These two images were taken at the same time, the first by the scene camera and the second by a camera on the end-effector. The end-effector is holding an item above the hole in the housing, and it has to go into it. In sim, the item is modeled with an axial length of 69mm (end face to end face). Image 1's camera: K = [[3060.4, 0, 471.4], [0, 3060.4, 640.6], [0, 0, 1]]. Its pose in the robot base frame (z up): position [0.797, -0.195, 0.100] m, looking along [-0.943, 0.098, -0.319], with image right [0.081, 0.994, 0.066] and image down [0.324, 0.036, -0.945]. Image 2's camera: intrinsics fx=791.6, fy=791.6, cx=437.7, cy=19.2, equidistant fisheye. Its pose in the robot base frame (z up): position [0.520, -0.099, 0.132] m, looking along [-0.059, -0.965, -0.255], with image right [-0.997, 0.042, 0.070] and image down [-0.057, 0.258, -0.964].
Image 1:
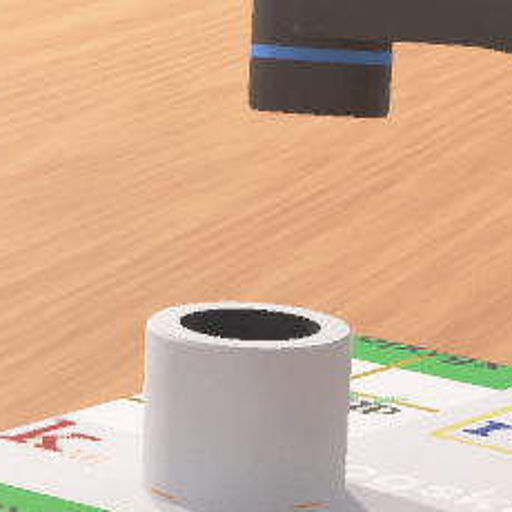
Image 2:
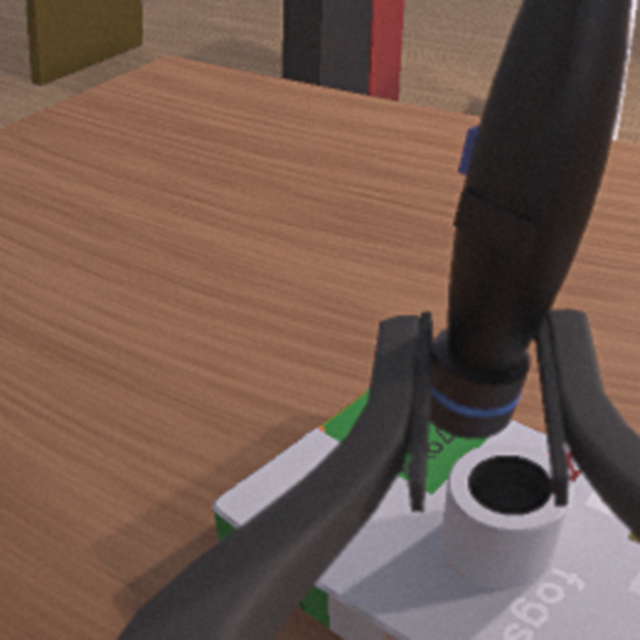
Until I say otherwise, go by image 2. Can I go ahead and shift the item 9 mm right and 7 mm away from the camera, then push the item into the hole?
Not yet. Swing the item's upper end 7° left, pivoting on its tip. Then make that move, and push it straight in.
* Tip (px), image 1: [318, 113]
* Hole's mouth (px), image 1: [250, 324]
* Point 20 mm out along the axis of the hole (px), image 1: [259, 124]
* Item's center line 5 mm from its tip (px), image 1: [321, 59]
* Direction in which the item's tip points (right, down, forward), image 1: [-0.06, 0.98, 0.19]
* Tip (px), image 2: [465, 408]
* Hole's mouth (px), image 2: [510, 484]
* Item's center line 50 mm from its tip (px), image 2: [558, 84]
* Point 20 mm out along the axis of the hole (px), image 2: [526, 398]
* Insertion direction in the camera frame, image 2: [-0.07, 0.96, 0.25]
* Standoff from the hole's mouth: 23 mm
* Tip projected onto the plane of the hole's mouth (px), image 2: [452, 508]
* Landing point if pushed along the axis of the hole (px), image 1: [306, 349]

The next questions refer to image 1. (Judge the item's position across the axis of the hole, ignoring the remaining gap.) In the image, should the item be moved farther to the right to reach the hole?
No

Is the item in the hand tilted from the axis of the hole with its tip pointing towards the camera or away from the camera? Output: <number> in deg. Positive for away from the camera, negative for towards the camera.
-7

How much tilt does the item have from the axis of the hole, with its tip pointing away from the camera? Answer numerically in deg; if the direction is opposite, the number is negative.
-7
